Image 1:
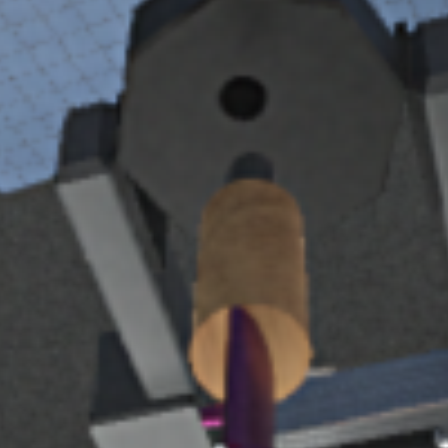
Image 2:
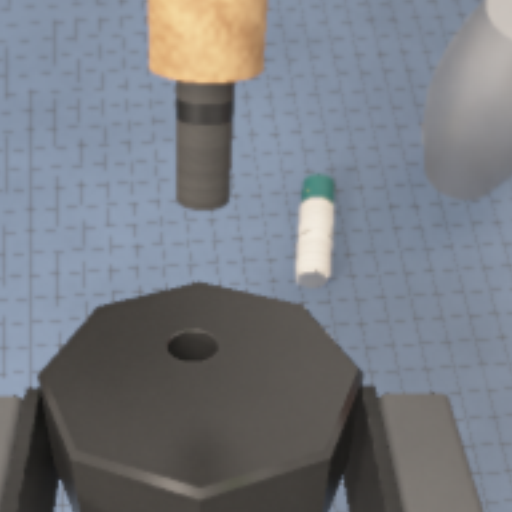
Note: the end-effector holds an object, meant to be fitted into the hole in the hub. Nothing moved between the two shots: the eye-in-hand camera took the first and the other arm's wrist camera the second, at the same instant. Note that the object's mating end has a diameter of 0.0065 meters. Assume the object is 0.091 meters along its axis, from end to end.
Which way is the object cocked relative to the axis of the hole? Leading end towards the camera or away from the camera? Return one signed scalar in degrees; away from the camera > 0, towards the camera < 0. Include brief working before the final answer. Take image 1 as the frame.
If it were straight, the object would be seen about 30° from end-on
It's seen about 24° from end-on
Its back end leans 30 - 24 = 6° towards the camera, so its leading end points away from the camera
Final answer: 6

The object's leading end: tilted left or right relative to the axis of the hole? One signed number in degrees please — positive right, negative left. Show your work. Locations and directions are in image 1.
Leading end at [251, 175]
50 mm back along its center line: [250, 378]
If it were straight, that would be at [249, 423]
The difference has a component of 0.0 px left
At about 9.69 px/mm, that's 0.0 / 9.69 = 0.0 mm
Its back end leans asin(0.0 / 50) = 0° that way
Final answer: 0

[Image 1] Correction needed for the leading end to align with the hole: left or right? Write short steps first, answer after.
Leading end at [251, 175], hole at [243, 99]
Gap along the axis ≈ 21.9 mm
Pushed straight in, it lands at [252, 95]
Its miss has a component of 9.5 px right
Scale that way ≈ 6.99 px/mm
Offset = 9.5 / 6.99 = 1.4 mm
Final answer: Left
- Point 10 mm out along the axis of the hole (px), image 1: [242, 133]
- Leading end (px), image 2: [202, 200]
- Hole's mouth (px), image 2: [192, 345]
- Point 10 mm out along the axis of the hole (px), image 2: [191, 284]
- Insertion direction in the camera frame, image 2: [0.01, 0.75, 0.66]
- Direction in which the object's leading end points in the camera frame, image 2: [-0.02, 0.82, 0.58]
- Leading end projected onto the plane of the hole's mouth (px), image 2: [203, 344]
